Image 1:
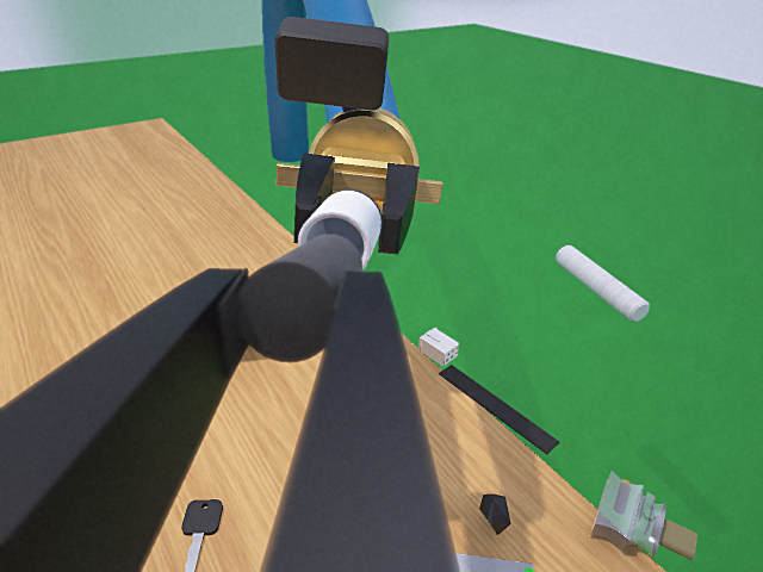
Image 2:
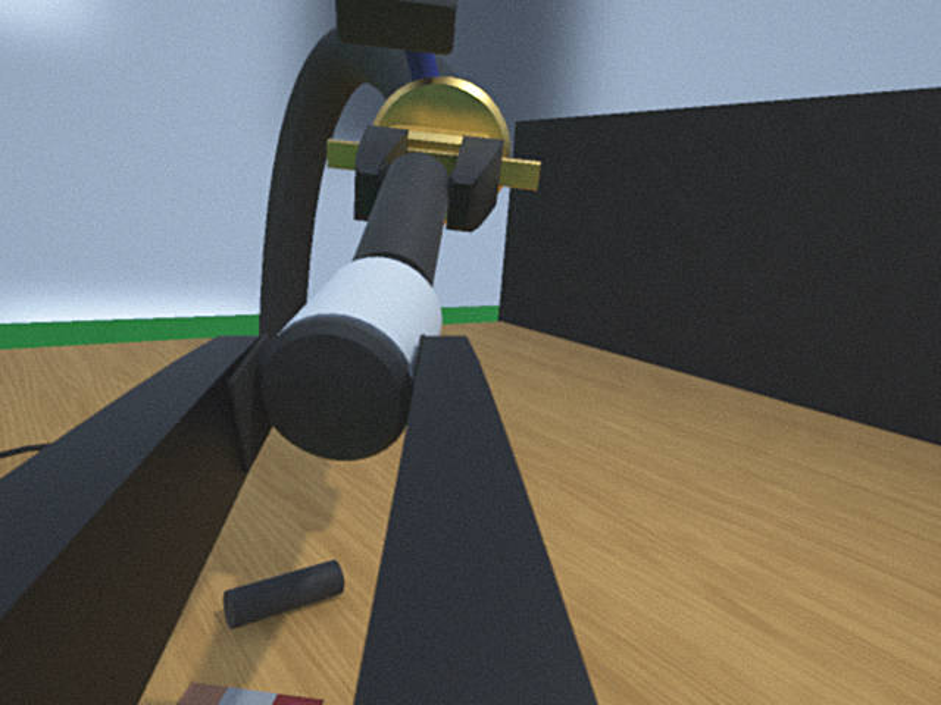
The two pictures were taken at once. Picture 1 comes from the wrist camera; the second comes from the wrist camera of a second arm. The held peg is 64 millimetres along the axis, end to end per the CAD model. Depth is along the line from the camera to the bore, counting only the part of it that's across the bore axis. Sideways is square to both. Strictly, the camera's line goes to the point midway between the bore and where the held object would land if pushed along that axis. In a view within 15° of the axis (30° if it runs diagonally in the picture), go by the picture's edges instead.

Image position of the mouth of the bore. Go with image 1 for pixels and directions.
[334, 247]
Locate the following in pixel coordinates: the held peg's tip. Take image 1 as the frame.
[330, 266]
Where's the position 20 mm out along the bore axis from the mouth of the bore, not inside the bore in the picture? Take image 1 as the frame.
[321, 267]
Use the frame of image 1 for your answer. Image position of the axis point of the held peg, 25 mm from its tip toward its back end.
[318, 279]
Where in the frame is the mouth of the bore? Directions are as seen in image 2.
[381, 316]
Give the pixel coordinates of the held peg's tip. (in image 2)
[388, 290]
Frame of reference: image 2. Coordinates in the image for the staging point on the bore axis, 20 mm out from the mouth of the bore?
[399, 286]
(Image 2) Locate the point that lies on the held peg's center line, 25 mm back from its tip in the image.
[401, 242]
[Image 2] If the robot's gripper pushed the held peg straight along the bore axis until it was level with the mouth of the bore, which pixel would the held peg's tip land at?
[370, 317]
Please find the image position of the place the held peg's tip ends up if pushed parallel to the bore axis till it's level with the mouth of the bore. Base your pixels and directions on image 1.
[340, 249]
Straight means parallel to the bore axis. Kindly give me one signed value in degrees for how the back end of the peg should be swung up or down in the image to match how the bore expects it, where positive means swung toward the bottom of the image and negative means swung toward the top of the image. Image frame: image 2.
+12.4°
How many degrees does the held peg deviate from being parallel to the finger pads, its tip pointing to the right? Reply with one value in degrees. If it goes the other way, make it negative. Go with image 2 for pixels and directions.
-0.3
